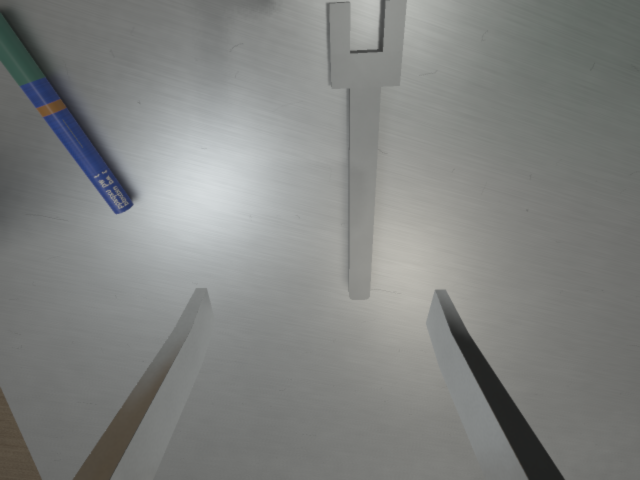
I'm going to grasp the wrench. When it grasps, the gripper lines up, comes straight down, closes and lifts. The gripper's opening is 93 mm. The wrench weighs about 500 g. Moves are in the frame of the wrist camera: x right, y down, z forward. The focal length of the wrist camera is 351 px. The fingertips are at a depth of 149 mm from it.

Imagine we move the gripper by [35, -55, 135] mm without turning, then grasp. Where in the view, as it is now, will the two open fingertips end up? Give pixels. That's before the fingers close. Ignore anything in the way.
[305, 206] and [420, 207]

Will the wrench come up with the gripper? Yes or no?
Yes

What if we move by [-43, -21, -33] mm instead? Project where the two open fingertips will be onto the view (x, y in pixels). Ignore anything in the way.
[52, 260] and [332, 261]

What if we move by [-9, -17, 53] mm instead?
[224, 259] and [385, 260]

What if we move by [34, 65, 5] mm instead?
[291, 450] and [503, 452]

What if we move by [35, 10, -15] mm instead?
[291, 340] and [535, 342]
